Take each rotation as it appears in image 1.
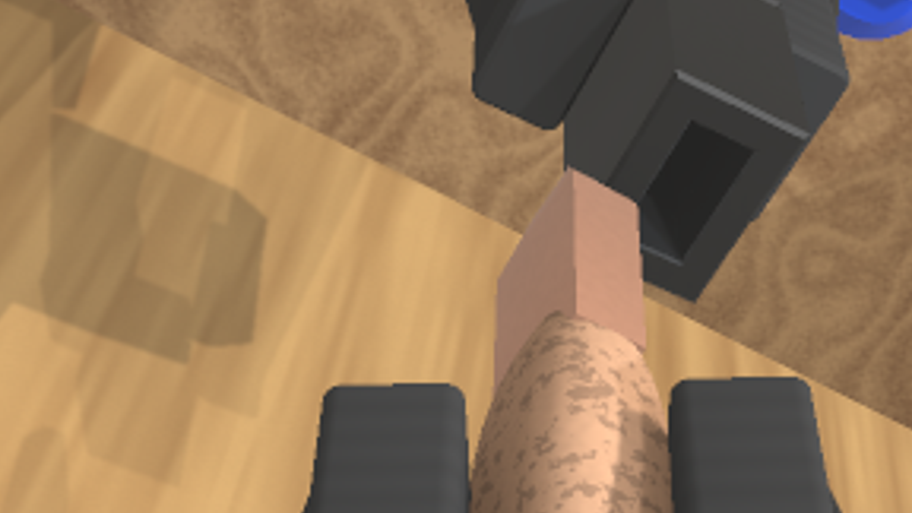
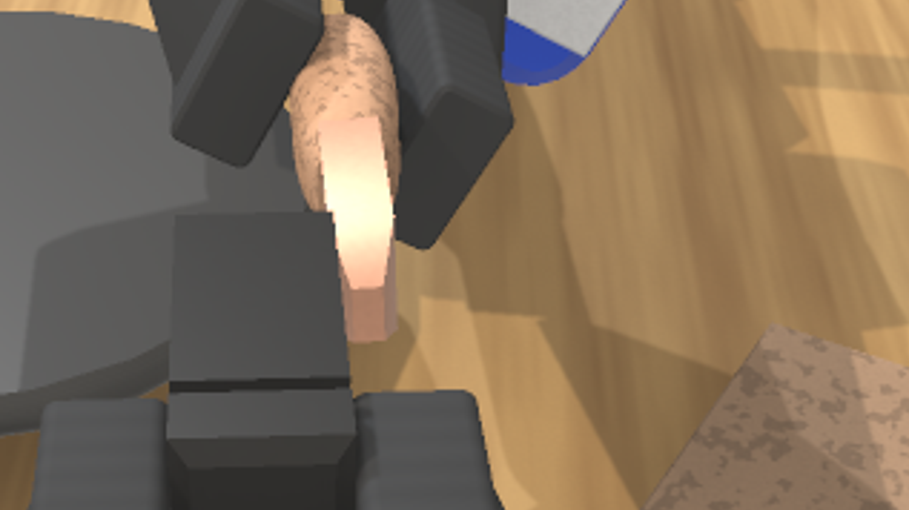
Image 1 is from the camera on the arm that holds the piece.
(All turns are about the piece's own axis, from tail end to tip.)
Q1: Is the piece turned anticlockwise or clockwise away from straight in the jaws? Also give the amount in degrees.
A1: Clockwise, 32 deg
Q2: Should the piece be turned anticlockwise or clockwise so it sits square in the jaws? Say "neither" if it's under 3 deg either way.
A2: Anticlockwise
